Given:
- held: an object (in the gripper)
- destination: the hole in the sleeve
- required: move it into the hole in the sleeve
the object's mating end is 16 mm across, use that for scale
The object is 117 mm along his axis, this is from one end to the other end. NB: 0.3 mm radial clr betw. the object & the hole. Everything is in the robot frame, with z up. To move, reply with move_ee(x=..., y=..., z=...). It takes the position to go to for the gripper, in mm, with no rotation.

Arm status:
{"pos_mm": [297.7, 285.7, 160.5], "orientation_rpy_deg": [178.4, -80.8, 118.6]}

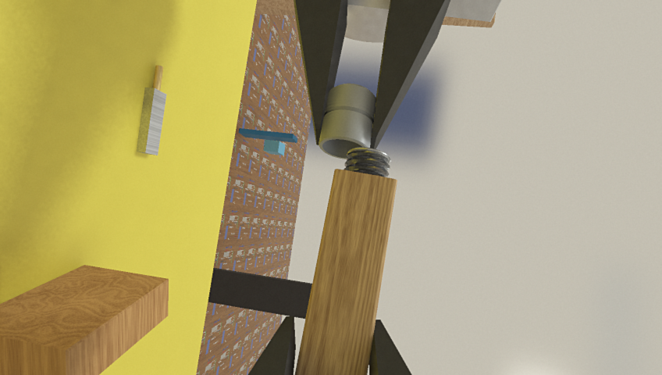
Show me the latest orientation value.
[178.4, -80.8, 118.6]

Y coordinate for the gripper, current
285.7
